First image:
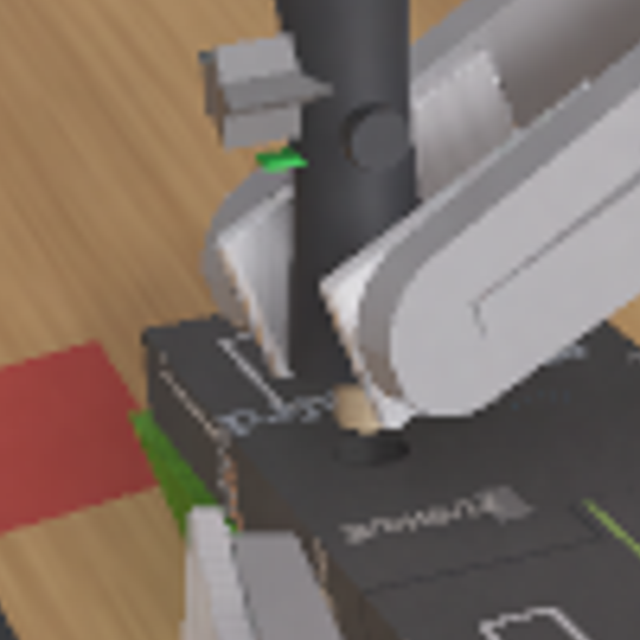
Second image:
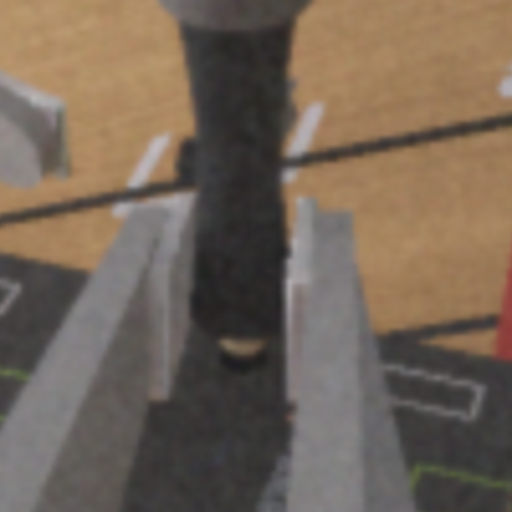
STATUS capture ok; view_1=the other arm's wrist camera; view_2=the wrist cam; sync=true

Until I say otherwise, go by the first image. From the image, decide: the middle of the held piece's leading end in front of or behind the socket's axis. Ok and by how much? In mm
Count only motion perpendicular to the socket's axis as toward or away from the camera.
0.0 mm

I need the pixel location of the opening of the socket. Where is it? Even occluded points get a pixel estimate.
(371, 450)

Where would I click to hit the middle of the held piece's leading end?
(370, 417)

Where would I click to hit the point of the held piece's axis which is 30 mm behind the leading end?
(345, 58)

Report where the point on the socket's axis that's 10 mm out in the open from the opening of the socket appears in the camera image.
(363, 337)

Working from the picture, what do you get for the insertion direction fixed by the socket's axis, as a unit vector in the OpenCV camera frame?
[0.10, 0.90, 0.43]

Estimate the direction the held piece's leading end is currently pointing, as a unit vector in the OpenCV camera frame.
[0.10, 0.90, 0.43]

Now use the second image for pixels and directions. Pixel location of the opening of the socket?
(245, 356)

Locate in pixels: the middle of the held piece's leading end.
(245, 339)

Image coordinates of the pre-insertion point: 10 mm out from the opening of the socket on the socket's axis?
(244, 294)

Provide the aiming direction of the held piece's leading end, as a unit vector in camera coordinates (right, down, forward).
[-0.05, 0.80, 0.59]

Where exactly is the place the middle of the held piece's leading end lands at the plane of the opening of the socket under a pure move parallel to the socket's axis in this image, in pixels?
(245, 357)

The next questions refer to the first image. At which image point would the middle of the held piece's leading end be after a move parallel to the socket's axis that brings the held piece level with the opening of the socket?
(372, 450)
